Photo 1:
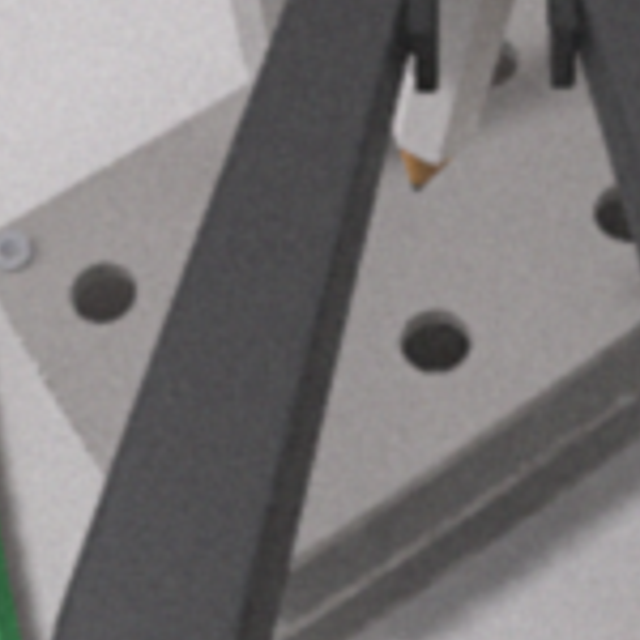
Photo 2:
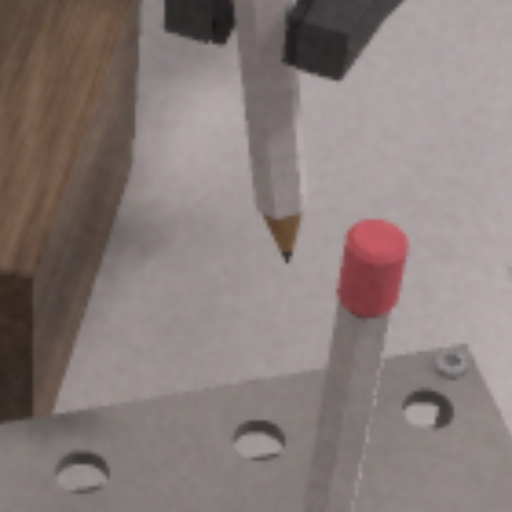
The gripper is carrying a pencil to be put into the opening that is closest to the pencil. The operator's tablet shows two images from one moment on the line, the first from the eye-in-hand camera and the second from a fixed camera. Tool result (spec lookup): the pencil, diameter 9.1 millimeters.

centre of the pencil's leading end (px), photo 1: (416, 189)
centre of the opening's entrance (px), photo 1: (435, 341)
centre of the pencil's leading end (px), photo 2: (287, 261)
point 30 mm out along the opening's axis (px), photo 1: (424, 232)
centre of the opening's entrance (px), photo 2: (259, 440)
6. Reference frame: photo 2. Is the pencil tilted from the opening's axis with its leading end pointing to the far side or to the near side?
near side
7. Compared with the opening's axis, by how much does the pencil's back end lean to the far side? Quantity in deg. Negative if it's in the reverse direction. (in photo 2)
3
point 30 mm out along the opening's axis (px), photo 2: (274, 330)
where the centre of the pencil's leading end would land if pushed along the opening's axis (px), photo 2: (264, 429)
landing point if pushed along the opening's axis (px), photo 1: (435, 359)
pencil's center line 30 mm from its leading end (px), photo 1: (456, 34)
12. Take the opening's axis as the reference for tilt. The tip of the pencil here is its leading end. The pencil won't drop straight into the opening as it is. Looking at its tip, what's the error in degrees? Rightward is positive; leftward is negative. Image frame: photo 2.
+10°
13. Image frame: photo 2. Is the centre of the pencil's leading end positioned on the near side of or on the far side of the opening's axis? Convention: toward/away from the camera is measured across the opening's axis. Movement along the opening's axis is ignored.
far side
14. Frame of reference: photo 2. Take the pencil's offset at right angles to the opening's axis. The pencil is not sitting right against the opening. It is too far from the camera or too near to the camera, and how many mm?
Too far from the camera, by 3 mm.
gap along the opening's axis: 45 mm
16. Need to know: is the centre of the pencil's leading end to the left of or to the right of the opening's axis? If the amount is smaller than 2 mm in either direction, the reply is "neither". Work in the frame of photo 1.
neither
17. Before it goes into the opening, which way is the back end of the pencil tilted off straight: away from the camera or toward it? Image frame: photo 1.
The back end is tilted 2° toward the camera.
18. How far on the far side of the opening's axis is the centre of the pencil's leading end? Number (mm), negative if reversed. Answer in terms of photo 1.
-3
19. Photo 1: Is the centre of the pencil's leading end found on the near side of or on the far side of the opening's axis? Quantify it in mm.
near side, 3 mm
